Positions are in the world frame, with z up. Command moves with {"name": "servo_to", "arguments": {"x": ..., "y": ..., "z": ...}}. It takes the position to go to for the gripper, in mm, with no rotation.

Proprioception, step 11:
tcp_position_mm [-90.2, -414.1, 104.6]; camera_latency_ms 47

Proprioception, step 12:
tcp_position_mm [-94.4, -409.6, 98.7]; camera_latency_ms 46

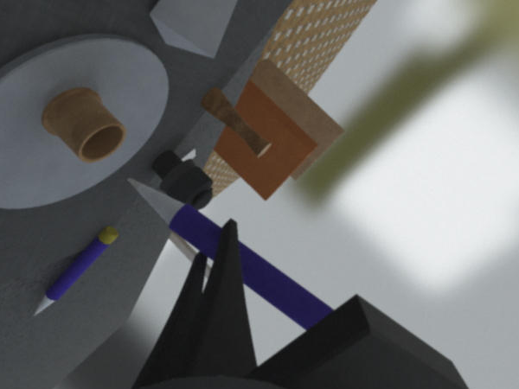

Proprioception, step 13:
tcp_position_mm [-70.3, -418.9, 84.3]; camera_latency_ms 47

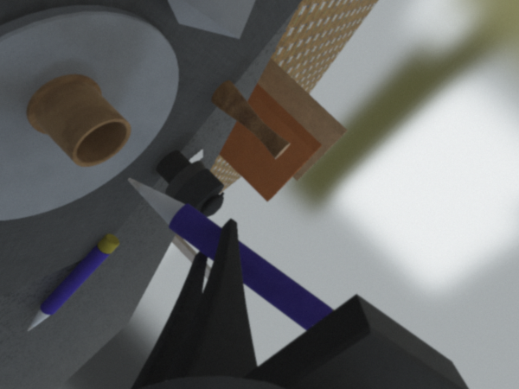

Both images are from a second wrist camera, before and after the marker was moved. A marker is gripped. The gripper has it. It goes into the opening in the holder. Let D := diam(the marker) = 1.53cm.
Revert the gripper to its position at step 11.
{"name": "servo_to", "arguments": {"x": -90.2, "y": -414.1, "z": 104.6}}
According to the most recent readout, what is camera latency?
47 ms
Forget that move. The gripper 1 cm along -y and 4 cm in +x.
{"name": "servo_to", "arguments": {"x": -30.3, "y": -428.9, "z": 84.3}}
